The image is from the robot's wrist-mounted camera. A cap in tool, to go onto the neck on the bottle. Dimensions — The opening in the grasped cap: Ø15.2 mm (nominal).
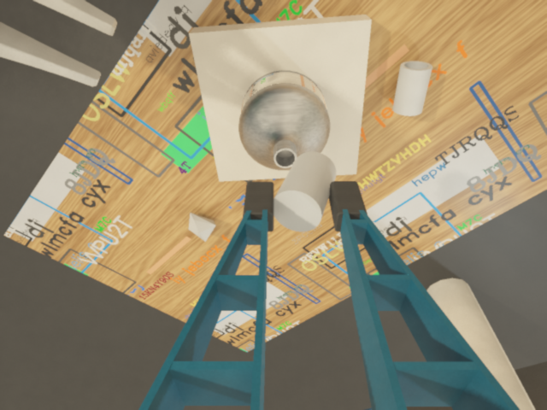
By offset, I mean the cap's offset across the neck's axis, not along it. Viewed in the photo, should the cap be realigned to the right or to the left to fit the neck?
Left

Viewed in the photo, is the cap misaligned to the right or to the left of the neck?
Right

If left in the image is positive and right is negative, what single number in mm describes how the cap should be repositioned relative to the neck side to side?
+14.0 mm

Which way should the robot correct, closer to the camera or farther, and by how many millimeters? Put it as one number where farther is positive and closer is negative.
+13.9 mm

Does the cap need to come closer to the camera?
No.

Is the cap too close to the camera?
Yes.

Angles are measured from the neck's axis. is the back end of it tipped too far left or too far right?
left

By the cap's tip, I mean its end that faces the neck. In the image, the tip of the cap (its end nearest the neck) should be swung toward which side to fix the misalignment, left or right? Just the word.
left

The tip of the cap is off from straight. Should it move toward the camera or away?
toward
